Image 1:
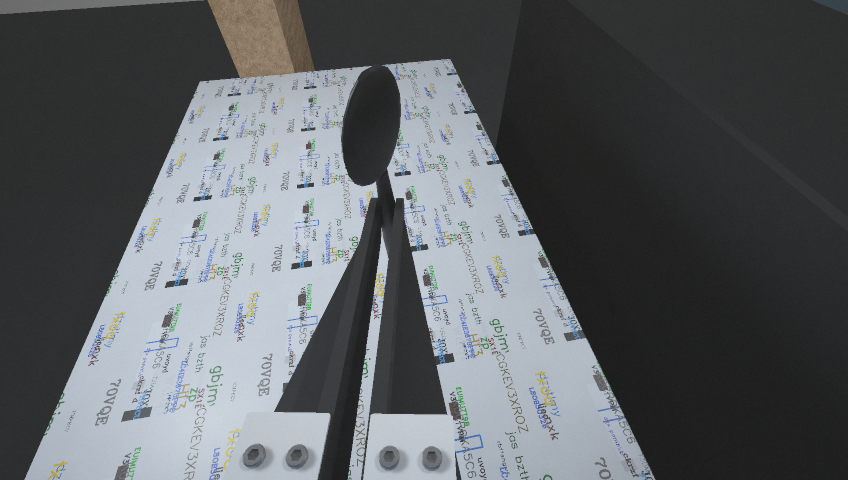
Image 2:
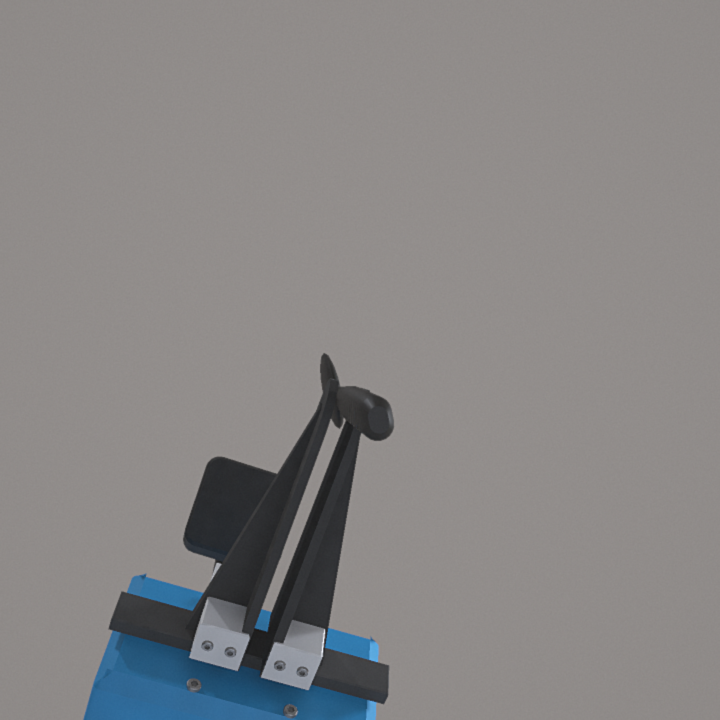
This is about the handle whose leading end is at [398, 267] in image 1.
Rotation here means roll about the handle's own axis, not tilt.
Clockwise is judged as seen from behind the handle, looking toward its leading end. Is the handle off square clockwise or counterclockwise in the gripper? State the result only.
clockwise
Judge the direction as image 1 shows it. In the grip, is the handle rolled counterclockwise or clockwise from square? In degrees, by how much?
28° clockwise
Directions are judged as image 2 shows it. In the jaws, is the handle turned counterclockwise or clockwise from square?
counterclockwise
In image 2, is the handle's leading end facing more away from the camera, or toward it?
toward
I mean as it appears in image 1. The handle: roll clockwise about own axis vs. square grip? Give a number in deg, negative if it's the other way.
28
